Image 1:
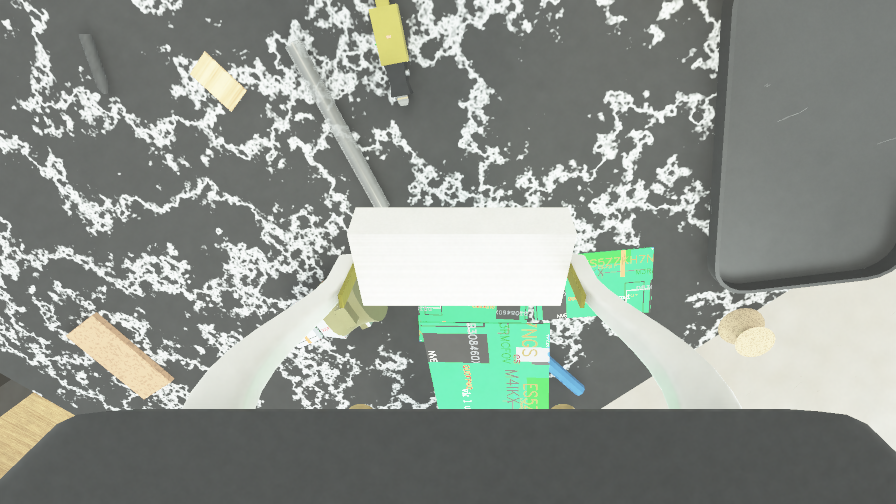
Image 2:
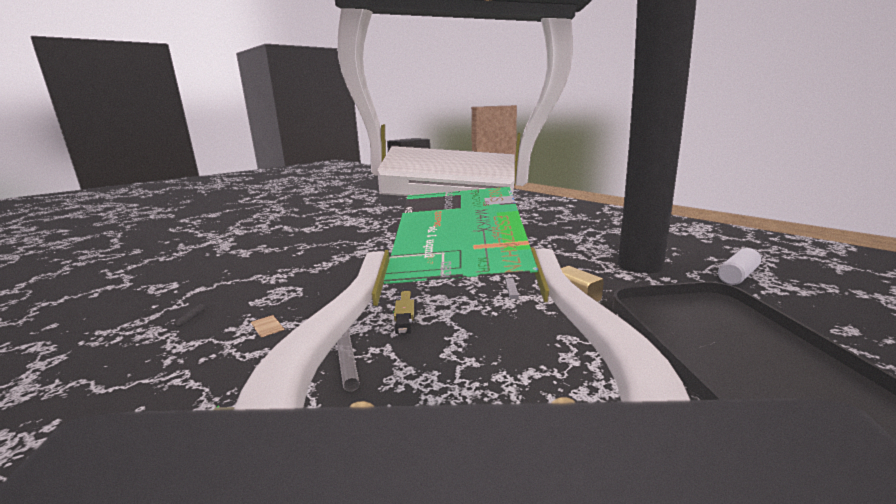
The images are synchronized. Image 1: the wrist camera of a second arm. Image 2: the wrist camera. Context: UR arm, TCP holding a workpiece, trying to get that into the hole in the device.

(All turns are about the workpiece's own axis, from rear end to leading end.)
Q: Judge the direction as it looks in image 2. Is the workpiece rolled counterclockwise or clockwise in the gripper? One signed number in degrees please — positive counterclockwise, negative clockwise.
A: 4.0
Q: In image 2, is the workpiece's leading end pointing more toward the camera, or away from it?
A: Away
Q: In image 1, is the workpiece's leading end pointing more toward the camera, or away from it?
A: Toward
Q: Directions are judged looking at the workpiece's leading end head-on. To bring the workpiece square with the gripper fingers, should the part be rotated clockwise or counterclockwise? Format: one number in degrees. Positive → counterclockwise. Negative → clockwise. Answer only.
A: 4.0
